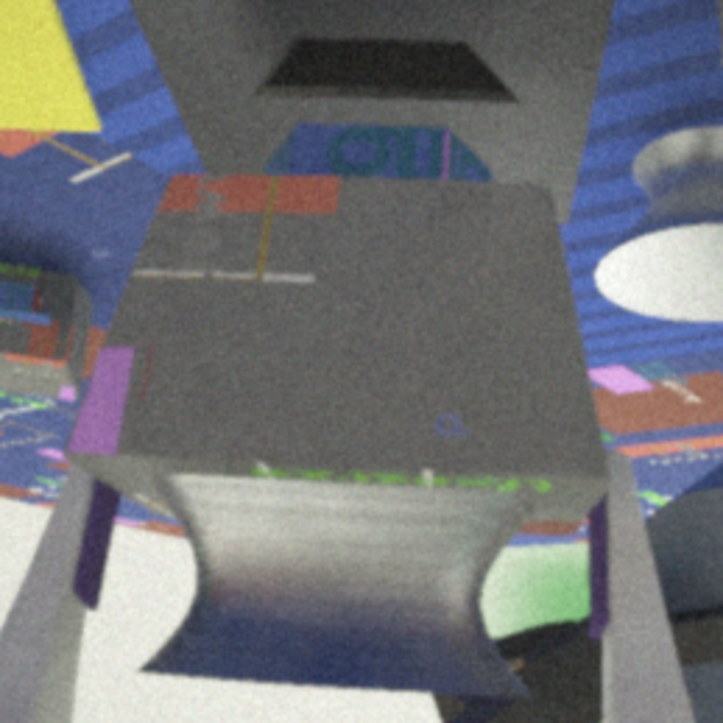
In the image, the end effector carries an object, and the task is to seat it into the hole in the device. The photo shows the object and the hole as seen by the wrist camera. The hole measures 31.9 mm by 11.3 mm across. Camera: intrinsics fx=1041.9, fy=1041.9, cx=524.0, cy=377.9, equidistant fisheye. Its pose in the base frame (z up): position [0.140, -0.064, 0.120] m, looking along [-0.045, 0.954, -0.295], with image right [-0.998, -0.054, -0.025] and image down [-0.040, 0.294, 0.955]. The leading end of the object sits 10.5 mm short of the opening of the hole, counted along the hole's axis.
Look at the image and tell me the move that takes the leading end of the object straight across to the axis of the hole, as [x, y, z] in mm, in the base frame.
[0.0, 0.0, 0.0]
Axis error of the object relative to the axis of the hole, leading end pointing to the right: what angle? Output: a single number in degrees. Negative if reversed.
0
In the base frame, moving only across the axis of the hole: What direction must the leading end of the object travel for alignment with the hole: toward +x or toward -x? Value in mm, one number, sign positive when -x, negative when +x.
0.0
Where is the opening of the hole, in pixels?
(382, 70)
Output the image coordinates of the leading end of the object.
(375, 143)
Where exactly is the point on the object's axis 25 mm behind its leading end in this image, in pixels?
(357, 342)
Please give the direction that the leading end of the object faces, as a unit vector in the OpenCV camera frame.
[0.02, -0.96, 0.30]
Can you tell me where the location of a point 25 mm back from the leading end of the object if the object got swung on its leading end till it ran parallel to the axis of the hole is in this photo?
(357, 342)
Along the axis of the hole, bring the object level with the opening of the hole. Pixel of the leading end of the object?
(382, 70)
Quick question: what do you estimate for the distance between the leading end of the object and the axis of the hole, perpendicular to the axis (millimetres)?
0.0
